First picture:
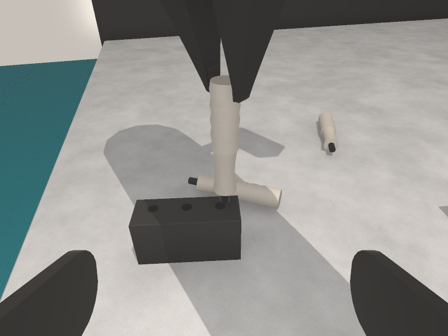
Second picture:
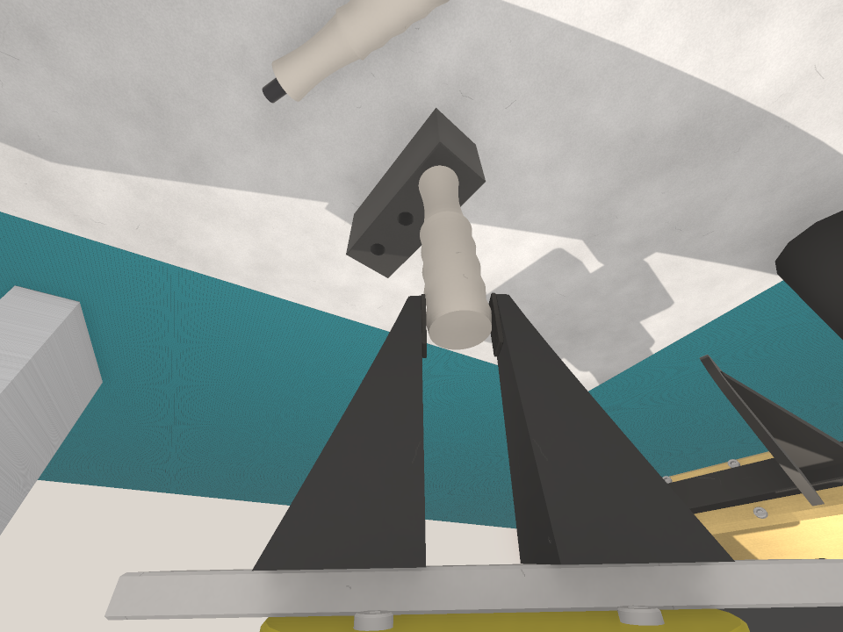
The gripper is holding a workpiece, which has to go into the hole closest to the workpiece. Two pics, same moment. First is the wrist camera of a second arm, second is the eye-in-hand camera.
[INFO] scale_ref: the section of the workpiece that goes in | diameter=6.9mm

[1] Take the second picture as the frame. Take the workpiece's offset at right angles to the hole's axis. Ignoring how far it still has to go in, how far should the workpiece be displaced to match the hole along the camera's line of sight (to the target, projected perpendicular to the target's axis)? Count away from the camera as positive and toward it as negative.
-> +5.4 mm
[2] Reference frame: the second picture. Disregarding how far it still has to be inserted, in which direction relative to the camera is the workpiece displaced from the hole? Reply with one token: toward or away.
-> toward
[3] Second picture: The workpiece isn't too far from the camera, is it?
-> No, it isn't.
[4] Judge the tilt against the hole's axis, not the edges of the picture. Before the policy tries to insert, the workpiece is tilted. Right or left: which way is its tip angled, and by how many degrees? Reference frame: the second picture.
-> Left, 2 degrees
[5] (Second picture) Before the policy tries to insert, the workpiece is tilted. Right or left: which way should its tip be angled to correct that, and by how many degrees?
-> Right, 2 degrees
